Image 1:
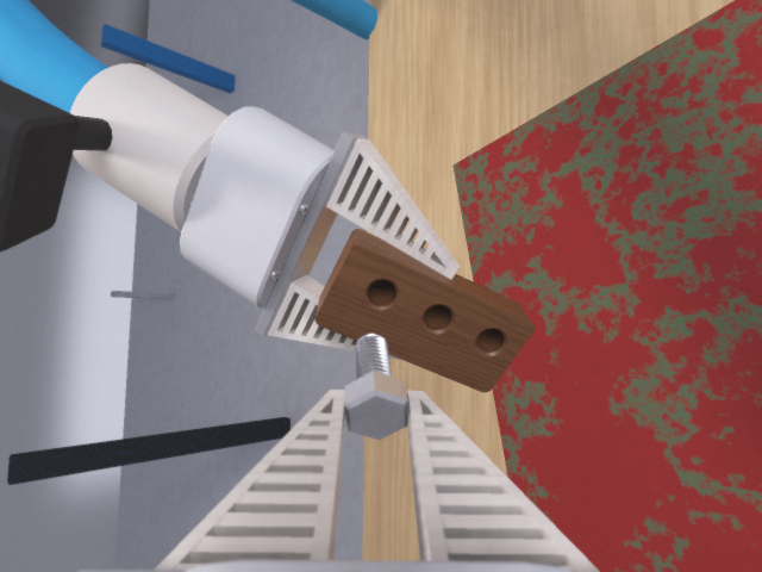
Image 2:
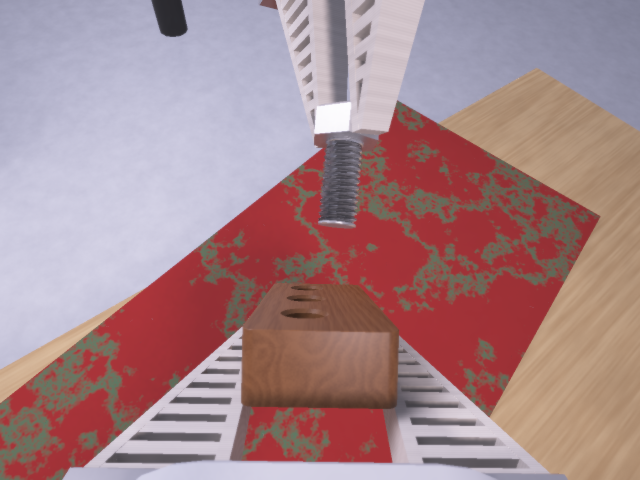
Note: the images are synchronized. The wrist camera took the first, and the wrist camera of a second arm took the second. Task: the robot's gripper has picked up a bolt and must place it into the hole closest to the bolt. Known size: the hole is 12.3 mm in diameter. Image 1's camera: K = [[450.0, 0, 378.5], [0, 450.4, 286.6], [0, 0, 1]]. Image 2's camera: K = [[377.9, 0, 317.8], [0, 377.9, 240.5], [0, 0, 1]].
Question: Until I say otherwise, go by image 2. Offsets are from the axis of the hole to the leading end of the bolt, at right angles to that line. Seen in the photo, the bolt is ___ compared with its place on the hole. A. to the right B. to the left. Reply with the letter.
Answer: A
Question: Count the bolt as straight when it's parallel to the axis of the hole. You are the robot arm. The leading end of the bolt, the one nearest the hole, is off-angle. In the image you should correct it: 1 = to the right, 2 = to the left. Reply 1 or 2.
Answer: 1
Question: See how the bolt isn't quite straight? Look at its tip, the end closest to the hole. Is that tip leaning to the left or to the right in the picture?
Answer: Left
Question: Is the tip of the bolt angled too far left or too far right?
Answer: Too far left
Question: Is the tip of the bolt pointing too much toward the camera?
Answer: Yes
